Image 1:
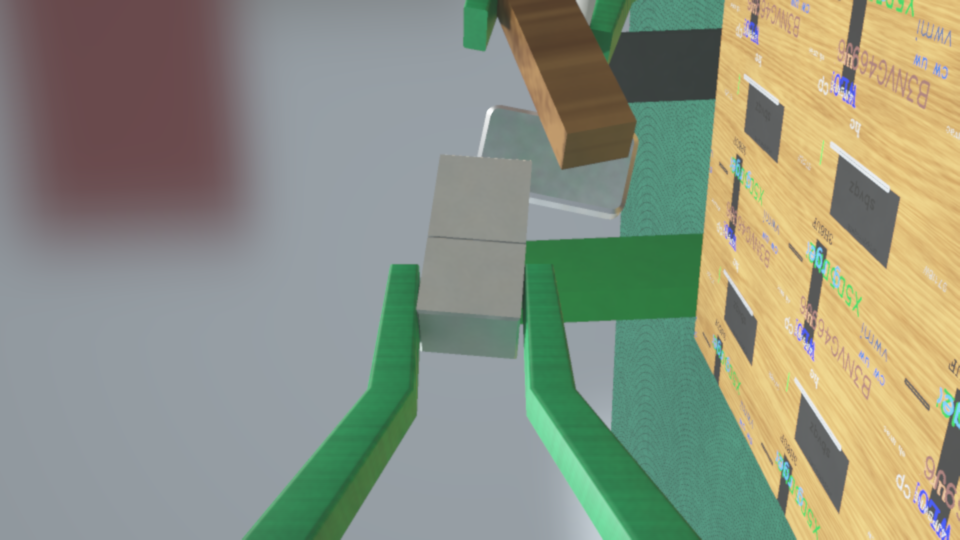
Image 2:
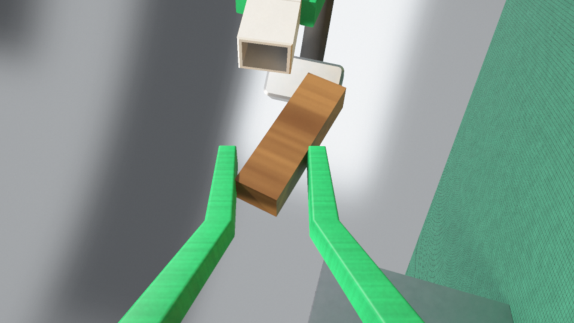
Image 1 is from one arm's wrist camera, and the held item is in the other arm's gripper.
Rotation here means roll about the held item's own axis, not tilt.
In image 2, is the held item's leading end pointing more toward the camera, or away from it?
Away
